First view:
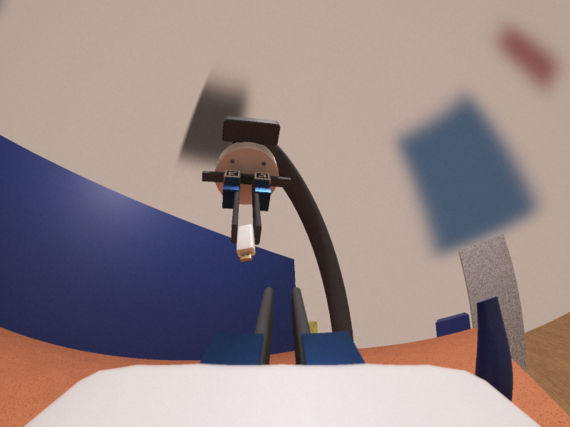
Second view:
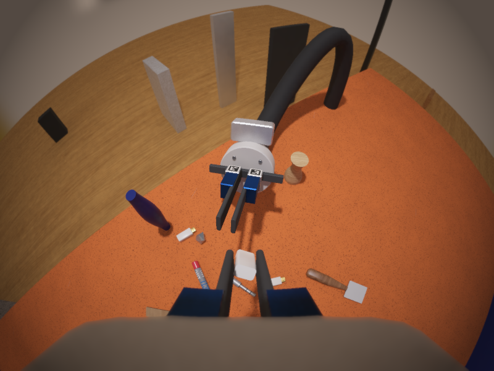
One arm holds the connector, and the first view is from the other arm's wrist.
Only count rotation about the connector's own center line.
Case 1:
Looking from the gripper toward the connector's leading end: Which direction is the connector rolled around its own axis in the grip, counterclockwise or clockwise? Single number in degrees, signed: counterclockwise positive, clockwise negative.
-17.7
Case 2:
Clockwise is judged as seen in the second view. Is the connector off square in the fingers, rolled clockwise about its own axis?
yes
